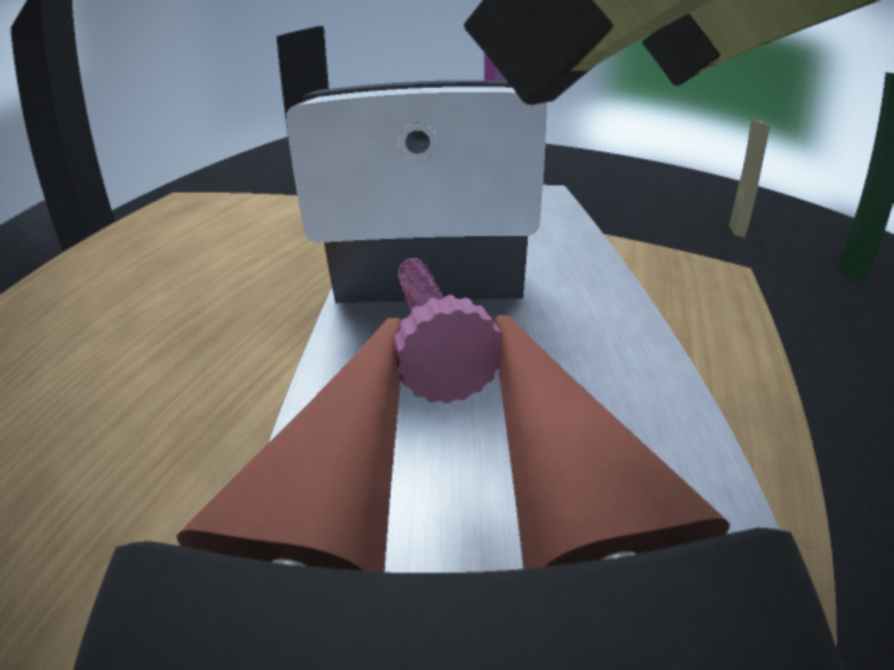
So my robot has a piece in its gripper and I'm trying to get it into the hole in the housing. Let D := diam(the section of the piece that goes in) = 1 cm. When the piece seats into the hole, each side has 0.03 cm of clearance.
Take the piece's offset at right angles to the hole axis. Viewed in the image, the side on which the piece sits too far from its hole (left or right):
Right

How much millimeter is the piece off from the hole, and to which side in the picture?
6.7 mm to the right

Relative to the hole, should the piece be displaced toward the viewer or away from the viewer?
Toward the viewer

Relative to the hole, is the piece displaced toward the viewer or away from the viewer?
Away from the viewer

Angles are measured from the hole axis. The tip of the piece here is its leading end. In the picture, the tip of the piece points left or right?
left

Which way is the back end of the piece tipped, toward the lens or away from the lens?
Toward the lens
